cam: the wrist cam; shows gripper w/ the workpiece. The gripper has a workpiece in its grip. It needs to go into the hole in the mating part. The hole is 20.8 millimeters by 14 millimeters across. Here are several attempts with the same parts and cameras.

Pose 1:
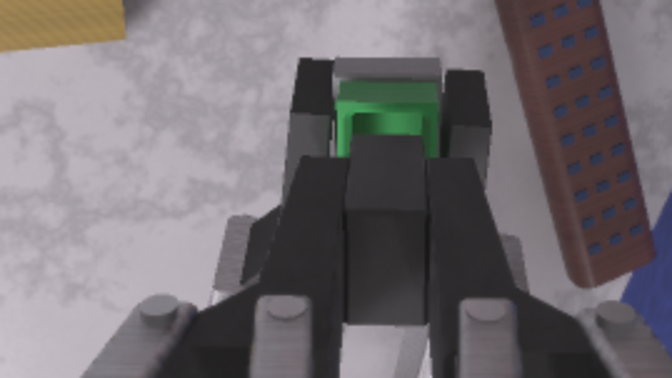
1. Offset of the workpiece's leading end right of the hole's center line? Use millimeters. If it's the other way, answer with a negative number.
0.0
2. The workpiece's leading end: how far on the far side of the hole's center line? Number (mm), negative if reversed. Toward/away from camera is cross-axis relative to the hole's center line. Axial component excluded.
0.0
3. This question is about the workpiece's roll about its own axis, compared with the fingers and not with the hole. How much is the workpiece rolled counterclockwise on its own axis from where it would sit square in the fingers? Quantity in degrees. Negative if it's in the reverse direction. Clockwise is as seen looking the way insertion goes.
0
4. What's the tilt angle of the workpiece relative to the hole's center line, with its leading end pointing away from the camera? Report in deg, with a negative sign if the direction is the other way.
0
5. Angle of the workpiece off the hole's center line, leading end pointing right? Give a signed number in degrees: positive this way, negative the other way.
0

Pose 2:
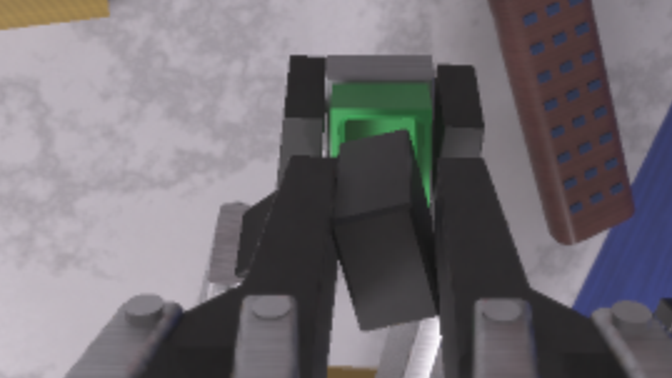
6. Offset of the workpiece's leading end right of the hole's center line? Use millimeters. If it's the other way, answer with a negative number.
0.9
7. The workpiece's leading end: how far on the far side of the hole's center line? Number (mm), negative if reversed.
-2.0
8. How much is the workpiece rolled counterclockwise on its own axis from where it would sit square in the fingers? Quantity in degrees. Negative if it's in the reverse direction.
15
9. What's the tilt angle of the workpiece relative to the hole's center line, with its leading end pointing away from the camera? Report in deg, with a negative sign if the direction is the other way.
5
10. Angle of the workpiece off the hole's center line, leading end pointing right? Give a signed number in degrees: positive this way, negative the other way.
1
